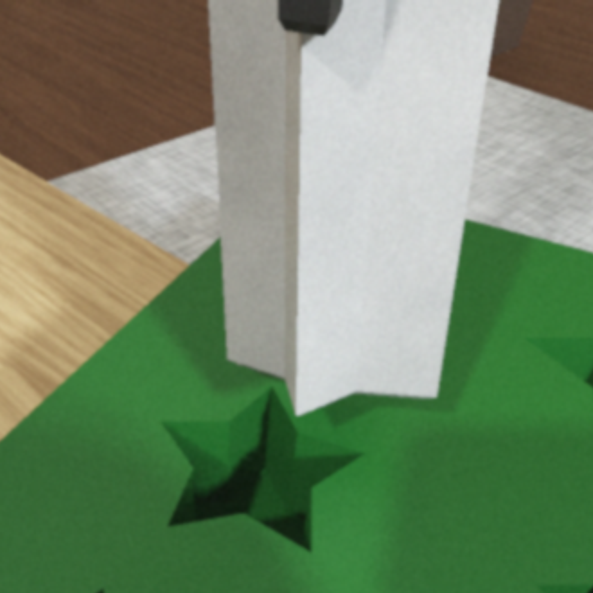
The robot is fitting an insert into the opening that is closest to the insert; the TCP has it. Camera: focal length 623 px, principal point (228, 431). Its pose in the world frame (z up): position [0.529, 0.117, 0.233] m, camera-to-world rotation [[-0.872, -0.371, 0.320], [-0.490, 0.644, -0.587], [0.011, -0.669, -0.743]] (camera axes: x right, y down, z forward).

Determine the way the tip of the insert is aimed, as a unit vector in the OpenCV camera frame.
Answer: [0.05, 0.84, 0.55]
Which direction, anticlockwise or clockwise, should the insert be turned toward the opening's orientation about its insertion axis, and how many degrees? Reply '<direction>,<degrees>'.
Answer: clockwise,21
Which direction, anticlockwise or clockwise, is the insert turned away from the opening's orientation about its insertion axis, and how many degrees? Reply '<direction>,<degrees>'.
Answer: anticlockwise,21
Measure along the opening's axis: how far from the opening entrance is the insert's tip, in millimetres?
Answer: 12 mm
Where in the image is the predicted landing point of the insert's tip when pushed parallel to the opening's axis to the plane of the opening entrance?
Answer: (327, 408)
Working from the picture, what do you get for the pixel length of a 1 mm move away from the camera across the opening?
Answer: 3.9
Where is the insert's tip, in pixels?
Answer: (335, 367)
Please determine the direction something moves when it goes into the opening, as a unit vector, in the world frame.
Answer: [0.00, 0.00, -1.00]
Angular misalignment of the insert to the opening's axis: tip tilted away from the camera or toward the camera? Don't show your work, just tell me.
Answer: toward
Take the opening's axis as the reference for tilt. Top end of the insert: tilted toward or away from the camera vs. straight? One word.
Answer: away
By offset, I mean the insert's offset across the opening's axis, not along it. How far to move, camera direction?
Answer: 18 mm toward the camera.
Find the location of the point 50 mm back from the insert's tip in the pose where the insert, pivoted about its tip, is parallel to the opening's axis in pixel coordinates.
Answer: (383, 109)
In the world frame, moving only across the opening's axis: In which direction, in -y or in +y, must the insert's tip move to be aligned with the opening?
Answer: +y
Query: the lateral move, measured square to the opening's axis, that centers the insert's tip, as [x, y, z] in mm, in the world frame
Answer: [6.7, 21.5, 0.0]
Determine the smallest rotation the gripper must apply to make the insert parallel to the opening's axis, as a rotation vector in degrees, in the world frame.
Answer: [-11, -10, 0]
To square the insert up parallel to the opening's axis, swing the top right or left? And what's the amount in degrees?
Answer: right, 6°
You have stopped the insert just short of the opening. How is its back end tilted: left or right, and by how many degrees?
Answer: Left, 6°
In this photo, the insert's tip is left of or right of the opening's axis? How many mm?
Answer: right, 14 mm
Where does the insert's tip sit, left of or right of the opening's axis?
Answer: right
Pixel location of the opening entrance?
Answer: (255, 462)
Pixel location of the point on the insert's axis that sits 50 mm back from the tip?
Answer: (350, 88)
